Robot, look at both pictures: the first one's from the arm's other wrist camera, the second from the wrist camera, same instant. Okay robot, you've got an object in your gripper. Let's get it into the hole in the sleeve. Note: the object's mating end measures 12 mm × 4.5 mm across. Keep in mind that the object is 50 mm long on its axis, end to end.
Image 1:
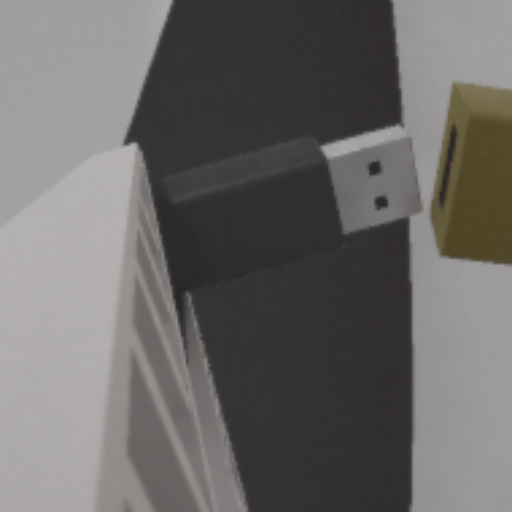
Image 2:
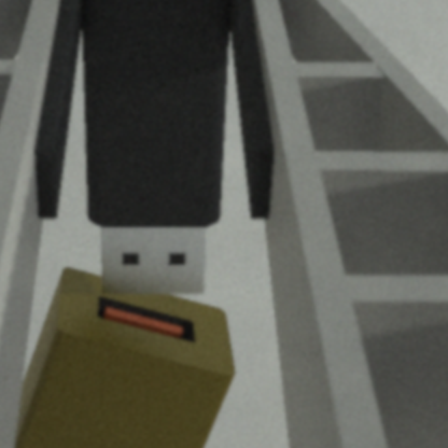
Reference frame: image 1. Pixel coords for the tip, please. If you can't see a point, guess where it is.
(412, 168)

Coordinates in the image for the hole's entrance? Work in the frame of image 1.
(447, 167)

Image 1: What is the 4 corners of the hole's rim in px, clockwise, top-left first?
(452, 121), (458, 133), (442, 214), (438, 199)

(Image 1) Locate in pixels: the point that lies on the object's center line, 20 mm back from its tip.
(275, 206)

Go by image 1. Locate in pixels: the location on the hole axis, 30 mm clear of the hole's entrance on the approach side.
(234, 143)

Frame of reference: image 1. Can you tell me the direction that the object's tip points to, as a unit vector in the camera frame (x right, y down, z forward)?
[0.96, -0.27, -0.13]

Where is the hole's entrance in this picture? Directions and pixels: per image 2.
(146, 319)

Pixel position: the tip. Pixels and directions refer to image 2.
(153, 282)

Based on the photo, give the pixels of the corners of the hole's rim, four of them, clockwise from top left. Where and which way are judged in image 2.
(98, 295), (193, 321), (195, 343), (97, 317)

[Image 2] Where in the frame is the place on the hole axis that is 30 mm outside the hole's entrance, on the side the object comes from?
(232, 97)

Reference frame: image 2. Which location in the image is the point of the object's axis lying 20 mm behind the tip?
(154, 144)

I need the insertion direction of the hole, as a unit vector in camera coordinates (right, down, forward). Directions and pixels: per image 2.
[-0.33, 0.90, 0.28]

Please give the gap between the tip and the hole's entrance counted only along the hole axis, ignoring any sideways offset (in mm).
5.0

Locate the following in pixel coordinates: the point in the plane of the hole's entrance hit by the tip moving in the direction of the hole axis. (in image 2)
(140, 317)

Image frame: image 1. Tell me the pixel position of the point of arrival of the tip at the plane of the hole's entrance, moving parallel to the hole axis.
(446, 172)

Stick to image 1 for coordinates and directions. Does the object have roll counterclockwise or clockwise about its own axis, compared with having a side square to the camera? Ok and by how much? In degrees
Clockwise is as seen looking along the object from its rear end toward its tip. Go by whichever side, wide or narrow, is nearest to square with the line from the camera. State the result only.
26.4° clockwise

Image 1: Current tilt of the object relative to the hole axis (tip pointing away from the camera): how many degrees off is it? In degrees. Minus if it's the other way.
4.3

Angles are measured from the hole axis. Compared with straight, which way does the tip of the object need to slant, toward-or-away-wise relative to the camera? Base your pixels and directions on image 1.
Toward the camera

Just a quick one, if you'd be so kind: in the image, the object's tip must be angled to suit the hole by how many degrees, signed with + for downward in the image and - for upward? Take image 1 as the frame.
+21.5°

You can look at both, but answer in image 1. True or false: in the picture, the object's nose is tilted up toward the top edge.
True

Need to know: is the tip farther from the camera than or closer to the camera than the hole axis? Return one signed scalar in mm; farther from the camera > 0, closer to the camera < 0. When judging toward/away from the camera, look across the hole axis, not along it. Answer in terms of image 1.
0.3

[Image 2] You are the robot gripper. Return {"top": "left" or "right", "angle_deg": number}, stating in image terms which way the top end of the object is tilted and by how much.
{"top": "left", "angle_deg": 15.1}
